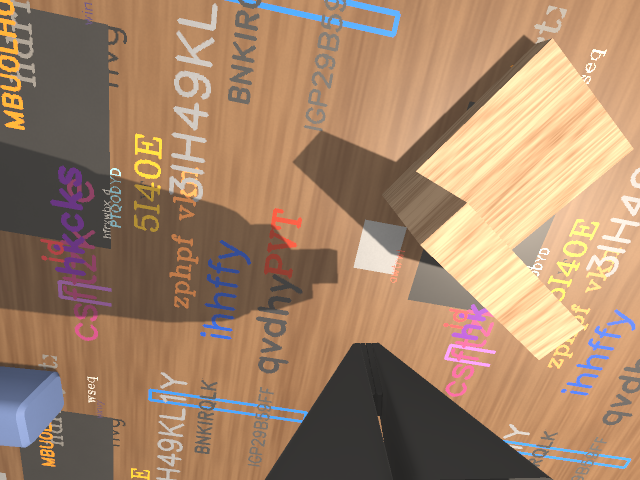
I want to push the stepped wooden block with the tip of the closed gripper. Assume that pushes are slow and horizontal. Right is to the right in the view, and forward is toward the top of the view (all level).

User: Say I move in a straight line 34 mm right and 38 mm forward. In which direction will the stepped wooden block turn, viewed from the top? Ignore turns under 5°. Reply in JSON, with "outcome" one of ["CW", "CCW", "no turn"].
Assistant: {"outcome": "no turn"}
